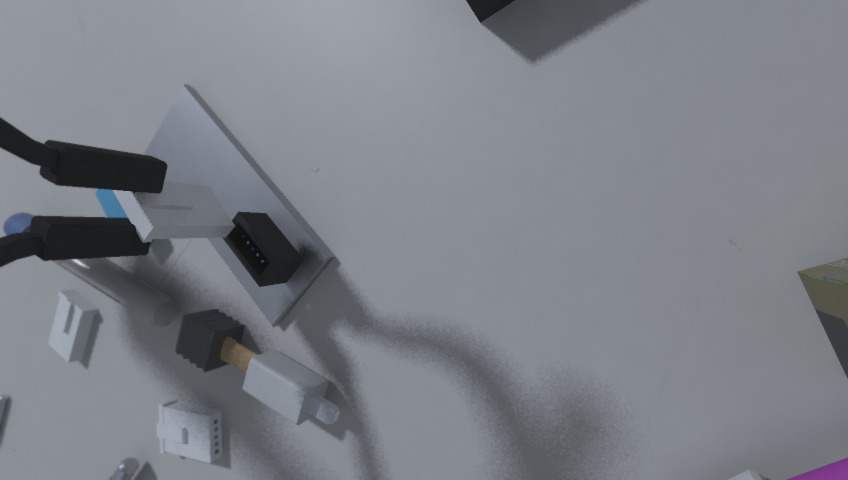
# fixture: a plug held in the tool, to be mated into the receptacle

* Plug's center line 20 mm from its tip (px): (151, 208)
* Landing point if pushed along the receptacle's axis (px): (218, 211)
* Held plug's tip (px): (218, 211)
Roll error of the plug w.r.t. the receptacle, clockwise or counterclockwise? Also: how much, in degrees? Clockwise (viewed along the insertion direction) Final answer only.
Clockwise, 6°
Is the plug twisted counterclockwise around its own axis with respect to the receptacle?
No
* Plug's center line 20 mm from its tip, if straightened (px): (150, 208)
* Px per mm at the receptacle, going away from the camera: 2.7
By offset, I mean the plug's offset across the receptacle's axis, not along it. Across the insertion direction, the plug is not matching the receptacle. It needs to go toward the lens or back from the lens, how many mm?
Toward the lens, 11.5 mm.
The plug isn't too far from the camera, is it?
Yes, it is.
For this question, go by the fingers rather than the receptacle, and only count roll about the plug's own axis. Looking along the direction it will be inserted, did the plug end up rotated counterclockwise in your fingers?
No
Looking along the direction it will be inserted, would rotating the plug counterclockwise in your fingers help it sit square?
Yes
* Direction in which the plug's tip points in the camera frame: [0.40, -0.02, 0.92]
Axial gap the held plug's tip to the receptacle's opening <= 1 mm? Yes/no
Yes
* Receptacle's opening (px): (248, 248)
